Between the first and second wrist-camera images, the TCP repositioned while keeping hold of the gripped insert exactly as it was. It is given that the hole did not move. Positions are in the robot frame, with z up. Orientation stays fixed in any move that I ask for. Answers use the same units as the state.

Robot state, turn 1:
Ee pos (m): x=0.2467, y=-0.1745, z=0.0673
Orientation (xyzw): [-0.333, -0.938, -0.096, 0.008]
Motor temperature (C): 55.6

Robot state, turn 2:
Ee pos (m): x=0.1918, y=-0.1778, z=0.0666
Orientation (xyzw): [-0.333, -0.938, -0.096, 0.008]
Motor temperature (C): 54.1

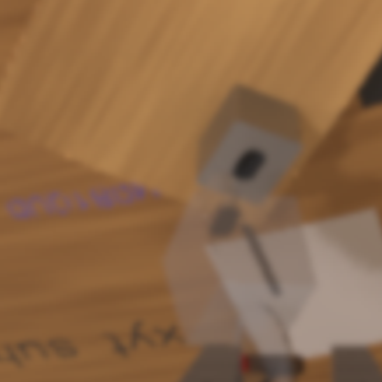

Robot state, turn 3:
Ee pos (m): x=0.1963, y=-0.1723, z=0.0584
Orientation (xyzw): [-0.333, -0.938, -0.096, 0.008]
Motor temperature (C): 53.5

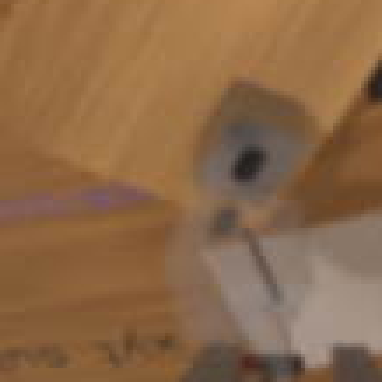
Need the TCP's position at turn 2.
x=0.1918, y=-0.1778, z=0.0666

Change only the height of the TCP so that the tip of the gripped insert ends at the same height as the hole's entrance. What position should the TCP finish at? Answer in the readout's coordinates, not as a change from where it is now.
x=0.1963, y=-0.1723, z=0.0512

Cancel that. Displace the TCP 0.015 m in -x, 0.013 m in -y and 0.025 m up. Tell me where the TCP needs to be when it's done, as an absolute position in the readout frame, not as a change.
x=0.1813, y=-0.1853, z=0.0834
